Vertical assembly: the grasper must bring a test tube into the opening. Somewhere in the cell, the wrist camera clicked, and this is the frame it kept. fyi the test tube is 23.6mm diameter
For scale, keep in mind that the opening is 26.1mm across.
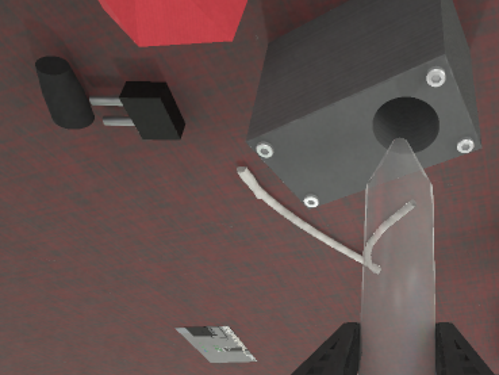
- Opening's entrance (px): (406, 127)
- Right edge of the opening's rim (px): (439, 127)
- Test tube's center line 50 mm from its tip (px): (398, 262)
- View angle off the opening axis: 38°
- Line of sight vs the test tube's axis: 48°
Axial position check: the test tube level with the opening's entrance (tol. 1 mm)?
No
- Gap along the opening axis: 11.8 mm
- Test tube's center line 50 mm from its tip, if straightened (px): (400, 251)
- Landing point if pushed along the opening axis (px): (400, 122)
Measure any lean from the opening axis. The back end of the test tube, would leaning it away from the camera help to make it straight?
No
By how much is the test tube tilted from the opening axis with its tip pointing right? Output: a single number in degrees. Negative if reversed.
1
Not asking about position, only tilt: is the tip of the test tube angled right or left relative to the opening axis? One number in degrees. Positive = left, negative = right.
-1
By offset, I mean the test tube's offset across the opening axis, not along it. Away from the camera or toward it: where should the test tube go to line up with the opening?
Away from it
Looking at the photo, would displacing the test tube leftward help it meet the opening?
No
